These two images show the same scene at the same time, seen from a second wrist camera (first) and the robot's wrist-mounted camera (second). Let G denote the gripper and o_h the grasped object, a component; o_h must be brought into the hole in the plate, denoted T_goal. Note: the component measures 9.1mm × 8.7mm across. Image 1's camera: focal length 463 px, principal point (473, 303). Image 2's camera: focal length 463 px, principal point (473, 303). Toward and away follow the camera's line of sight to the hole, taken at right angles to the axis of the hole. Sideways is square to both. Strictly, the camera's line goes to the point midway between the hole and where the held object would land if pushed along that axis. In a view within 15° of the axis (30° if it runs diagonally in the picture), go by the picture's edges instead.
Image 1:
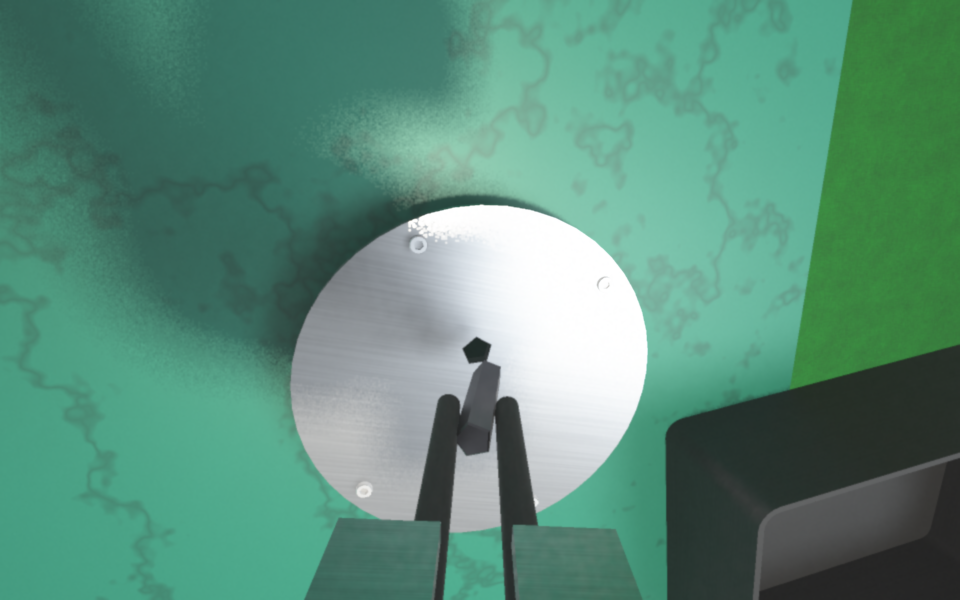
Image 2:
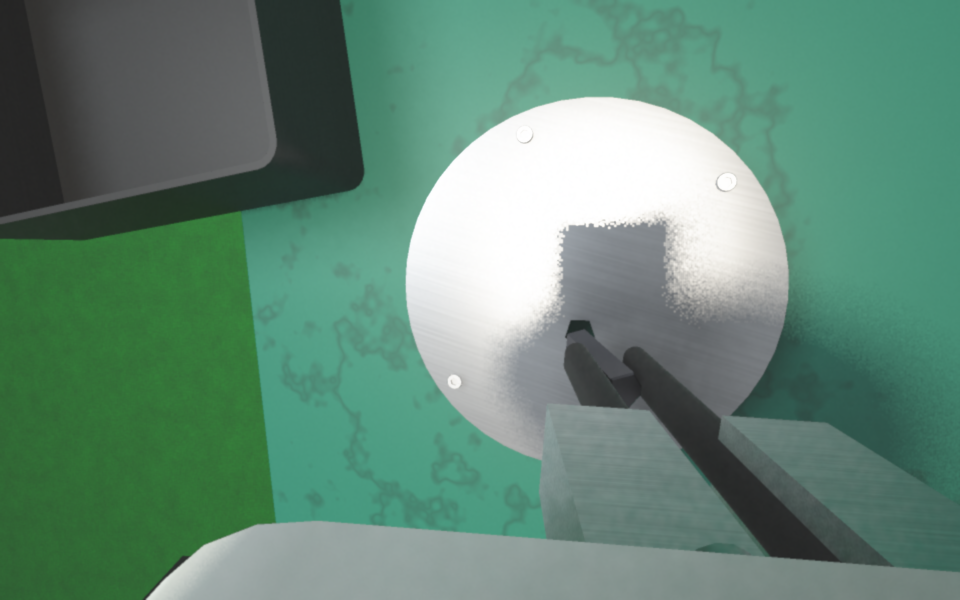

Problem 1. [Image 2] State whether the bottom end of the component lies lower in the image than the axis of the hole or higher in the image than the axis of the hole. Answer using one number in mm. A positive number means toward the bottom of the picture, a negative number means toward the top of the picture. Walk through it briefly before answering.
Tip at (578, 342), hole at (579, 332)
Gap along the axis ≈ 17.4 mm
Pushed straight in, it lands at (579, 333)
Its miss has a component of 0.3 px toward the bottom of the picture
Scale that way ≈ 2.76 px/mm
Offset = 0.3 / 2.76 = 0.1 mm
Answer: 0.1
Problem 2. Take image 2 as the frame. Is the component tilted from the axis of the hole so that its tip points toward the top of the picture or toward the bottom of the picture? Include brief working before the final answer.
Tip at (578, 342)
30 mm back along its center line: (610, 375)
If it were straight, that would be at (573, 364)
The difference has a component of 9.6 px toward the bottom of the picture
At about 3.78 px/mm, that's 9.6 / 3.78 = 2.5 mm
Its back end leans asin(2.5 / 30) = 5° that way, so its tip points toward the top of the picture
Answer: Up
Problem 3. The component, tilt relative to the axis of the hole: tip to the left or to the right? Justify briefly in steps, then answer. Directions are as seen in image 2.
Tip at (578, 342)
30 mm back along its center line: (610, 375)
If it were straight, that would be at (573, 364)
The difference has a component of 36.9 px to the right
At about 4.0 px/mm, that's 36.9 / 4.0 = 9.2 mm
Its back end leans asin(9.2 / 30) = 18° that way, so its tip points to the left
Answer: Left
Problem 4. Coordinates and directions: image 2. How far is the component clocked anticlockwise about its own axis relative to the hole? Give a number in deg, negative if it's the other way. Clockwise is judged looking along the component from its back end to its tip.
12
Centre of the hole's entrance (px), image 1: (477, 351)
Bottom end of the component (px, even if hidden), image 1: (488, 373)
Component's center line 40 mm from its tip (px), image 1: (473, 439)
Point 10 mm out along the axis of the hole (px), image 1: (483, 363)
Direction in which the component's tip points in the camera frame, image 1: [0.12, -0.25, 0.96]
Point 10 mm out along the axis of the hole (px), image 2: (578, 337)
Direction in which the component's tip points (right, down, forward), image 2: [-0.06, -0.20, 0.98]
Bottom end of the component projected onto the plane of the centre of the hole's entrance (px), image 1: (477, 350)
